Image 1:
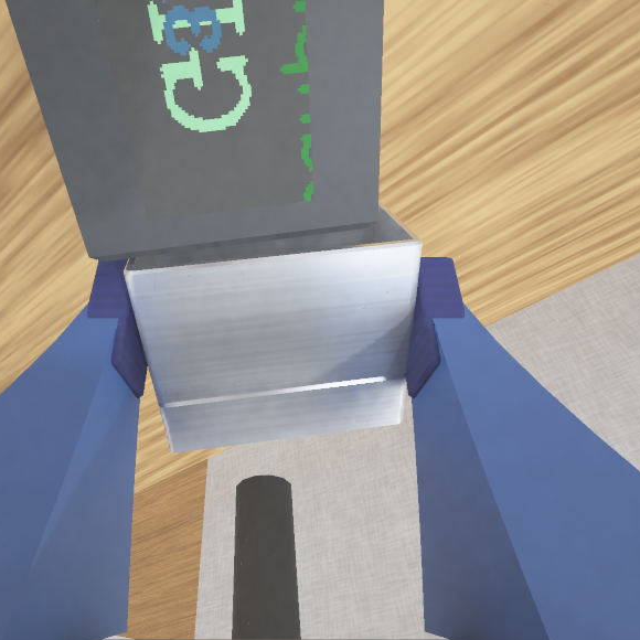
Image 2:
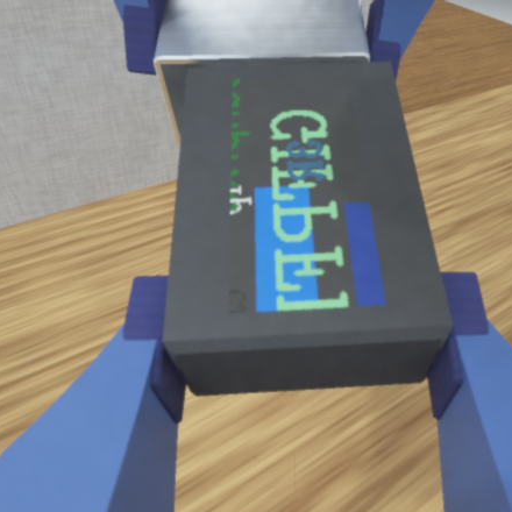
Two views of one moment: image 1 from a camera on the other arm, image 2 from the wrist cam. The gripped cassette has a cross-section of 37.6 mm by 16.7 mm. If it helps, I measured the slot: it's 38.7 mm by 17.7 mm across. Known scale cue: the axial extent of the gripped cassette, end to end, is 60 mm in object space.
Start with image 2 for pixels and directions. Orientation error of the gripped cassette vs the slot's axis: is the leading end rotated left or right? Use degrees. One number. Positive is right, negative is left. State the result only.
-1

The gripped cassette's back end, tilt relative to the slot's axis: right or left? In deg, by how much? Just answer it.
right, 1°

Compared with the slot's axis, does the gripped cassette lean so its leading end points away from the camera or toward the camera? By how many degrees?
toward, 1°

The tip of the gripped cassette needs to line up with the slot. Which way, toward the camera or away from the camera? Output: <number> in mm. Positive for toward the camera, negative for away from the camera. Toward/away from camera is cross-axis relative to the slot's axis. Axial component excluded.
-2.0

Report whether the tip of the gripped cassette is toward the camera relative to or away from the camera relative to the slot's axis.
toward

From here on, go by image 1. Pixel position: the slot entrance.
(269, 231)

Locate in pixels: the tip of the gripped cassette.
(234, 227)

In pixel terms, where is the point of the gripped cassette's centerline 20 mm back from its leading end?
(212, 71)

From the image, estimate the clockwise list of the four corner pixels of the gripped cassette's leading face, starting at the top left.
(122, 226), (341, 199), (365, 228), (103, 261)

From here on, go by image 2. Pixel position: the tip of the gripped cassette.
(291, 102)

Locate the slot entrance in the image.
(266, 105)

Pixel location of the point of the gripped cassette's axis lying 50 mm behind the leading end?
(305, 311)

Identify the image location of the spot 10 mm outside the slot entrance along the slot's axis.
(266, 137)

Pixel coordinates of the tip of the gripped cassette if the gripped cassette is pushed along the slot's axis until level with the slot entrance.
(290, 96)

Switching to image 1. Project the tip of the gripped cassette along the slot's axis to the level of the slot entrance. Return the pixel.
(235, 238)

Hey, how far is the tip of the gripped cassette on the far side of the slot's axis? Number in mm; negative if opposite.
-2.0

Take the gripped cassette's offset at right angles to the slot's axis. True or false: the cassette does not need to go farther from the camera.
False
